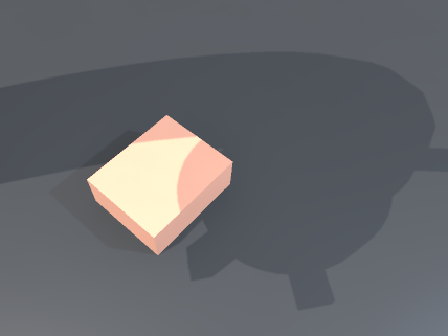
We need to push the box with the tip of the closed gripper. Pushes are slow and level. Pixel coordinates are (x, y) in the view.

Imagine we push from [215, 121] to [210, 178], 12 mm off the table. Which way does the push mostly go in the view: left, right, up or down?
down

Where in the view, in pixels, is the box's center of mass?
[162, 181]

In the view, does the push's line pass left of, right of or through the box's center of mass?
Right of it

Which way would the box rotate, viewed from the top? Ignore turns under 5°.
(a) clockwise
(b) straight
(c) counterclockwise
a
